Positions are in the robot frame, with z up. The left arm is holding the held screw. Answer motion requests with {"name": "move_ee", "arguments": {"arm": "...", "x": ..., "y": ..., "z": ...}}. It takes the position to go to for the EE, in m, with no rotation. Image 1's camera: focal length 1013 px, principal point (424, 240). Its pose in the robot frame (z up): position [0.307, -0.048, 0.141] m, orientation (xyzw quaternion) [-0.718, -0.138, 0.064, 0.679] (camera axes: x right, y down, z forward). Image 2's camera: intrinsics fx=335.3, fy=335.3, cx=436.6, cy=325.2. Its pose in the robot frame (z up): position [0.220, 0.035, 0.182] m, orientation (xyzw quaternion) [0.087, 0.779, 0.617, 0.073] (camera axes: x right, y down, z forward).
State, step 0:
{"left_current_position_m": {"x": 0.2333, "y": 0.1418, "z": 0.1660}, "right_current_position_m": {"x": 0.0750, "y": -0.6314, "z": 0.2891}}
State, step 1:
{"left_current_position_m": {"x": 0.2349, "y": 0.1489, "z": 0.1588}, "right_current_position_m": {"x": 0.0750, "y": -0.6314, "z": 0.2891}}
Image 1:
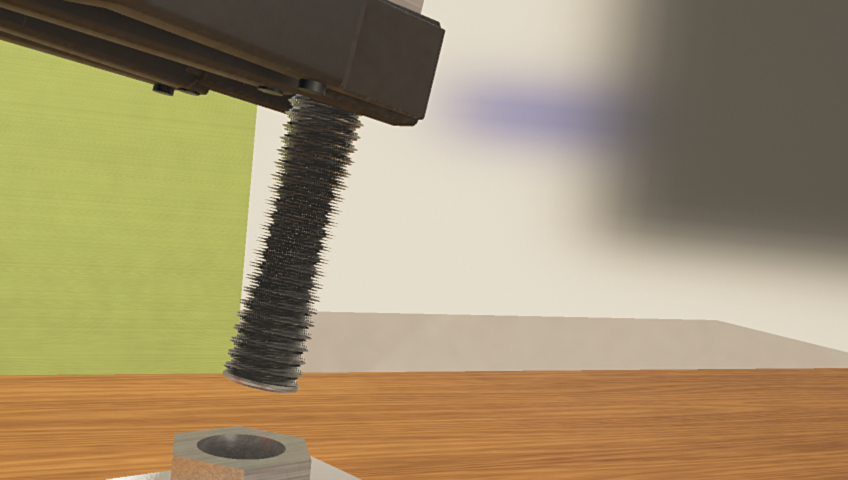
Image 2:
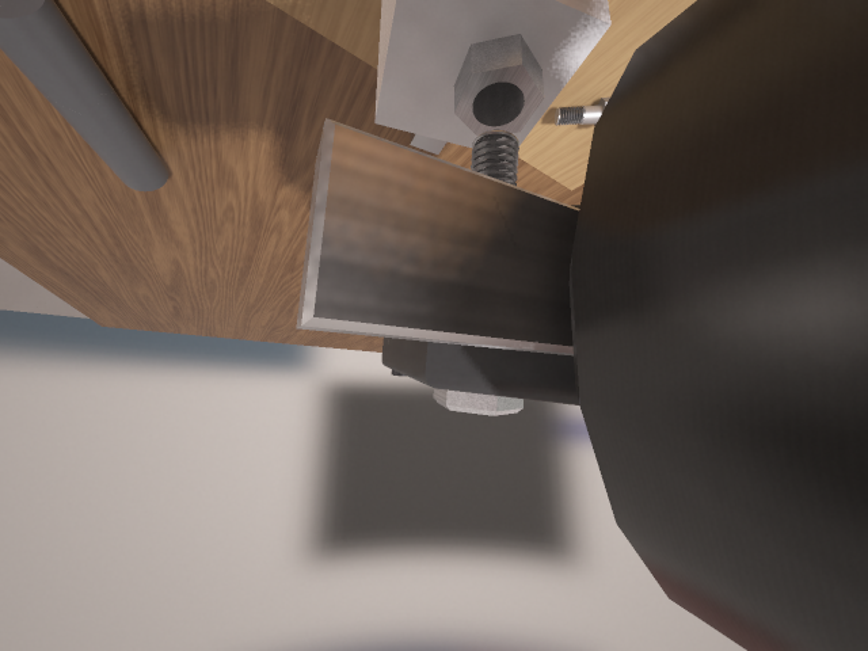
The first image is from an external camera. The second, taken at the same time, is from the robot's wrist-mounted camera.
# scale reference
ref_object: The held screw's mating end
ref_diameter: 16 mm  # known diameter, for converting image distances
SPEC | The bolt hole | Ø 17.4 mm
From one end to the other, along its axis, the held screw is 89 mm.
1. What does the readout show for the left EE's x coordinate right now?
0.2349 m
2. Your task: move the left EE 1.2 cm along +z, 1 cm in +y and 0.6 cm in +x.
{"name": "move_ee", "arguments": {"arm": "left", "x": 0.2409, "y": 0.1589, "z": 0.1708}}
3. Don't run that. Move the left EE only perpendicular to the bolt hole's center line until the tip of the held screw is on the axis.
{"name": "move_ee", "arguments": {"arm": "left", "x": 0.2336, "y": 0.1458, "z": 0.1588}}
